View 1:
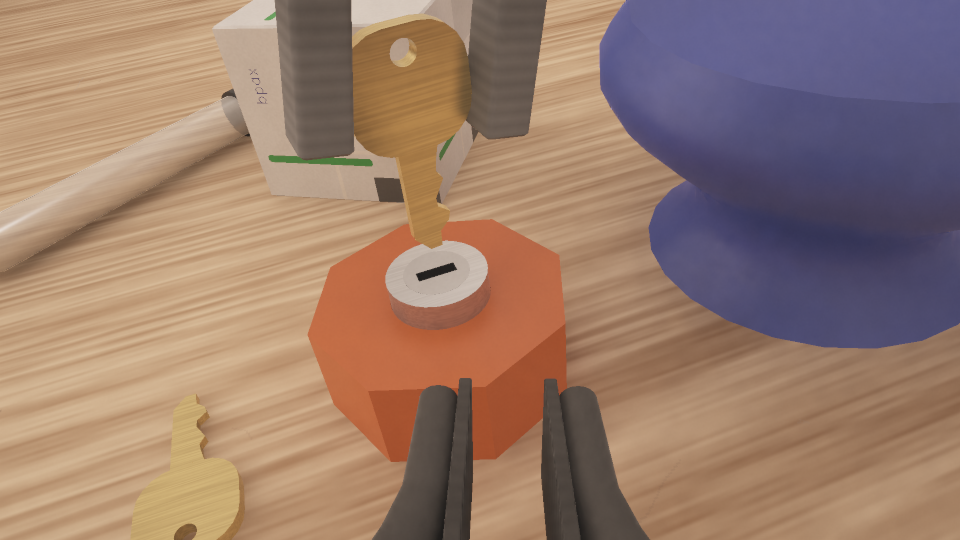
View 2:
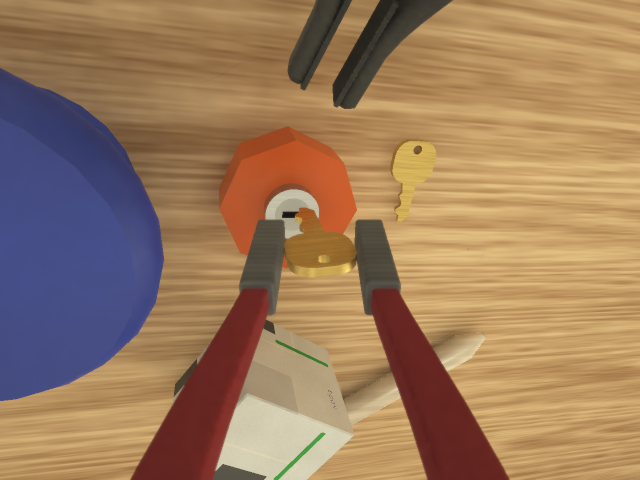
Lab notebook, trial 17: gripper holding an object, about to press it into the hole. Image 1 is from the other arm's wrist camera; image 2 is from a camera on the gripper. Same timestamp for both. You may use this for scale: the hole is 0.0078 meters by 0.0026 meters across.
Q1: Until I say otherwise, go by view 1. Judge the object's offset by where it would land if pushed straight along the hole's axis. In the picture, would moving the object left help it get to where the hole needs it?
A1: Yes
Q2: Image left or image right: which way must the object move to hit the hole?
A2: Image left
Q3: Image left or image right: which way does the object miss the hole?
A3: Image right
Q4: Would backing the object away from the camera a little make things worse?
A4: No
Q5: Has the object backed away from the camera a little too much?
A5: No
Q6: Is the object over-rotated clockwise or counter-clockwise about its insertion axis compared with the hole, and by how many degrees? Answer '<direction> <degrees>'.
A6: counter-clockwise 6.1
